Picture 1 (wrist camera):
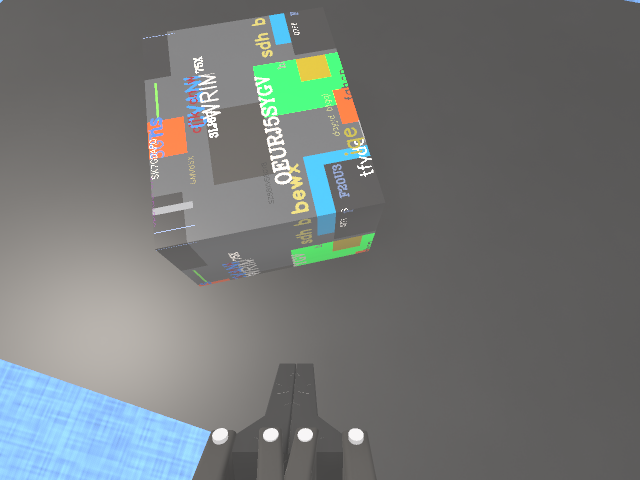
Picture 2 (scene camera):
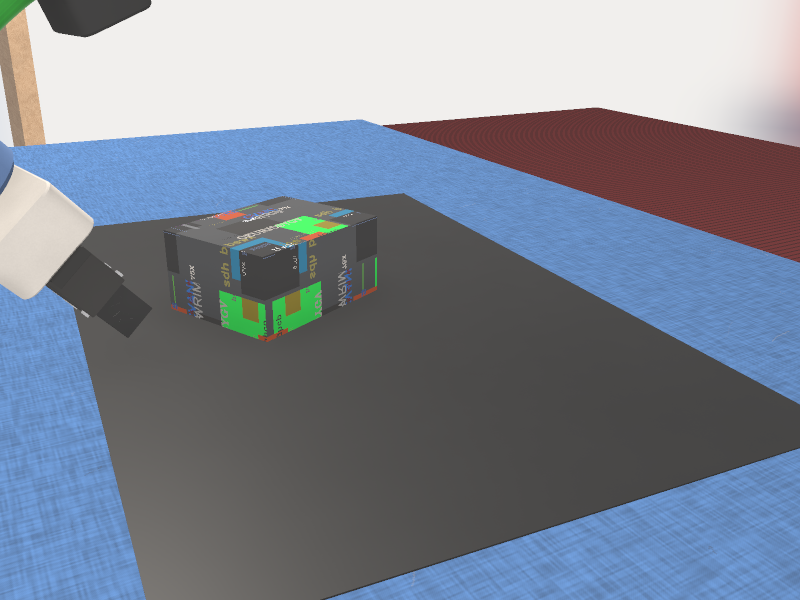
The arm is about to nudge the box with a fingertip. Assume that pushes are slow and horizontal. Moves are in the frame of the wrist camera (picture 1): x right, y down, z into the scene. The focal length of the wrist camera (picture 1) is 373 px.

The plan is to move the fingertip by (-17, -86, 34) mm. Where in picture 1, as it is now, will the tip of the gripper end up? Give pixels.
(266, 185)

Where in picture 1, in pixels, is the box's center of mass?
(260, 148)

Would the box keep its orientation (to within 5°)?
Yes.
